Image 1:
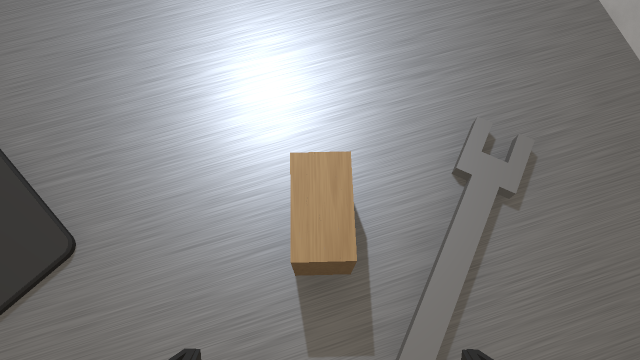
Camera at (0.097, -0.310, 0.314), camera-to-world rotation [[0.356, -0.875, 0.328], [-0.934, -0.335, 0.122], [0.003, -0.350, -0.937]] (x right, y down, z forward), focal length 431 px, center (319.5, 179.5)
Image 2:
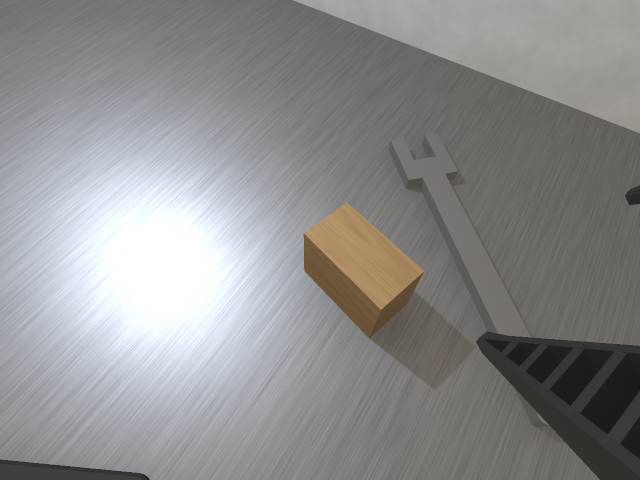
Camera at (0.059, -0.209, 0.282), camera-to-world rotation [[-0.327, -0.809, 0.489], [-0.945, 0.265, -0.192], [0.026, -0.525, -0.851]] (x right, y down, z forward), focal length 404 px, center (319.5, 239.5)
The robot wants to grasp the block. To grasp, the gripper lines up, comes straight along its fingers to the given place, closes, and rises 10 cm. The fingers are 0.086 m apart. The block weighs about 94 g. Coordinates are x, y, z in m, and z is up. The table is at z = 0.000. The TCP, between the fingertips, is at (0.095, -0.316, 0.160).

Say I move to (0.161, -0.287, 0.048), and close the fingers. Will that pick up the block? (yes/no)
yes

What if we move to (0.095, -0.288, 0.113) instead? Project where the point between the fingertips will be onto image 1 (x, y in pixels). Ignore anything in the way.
(269, 327)

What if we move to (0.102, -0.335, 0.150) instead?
(388, 355)

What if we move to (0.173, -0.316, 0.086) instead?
(377, 207)

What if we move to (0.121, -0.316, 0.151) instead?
(355, 281)

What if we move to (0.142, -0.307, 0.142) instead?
(350, 227)

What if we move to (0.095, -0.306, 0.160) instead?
(304, 343)
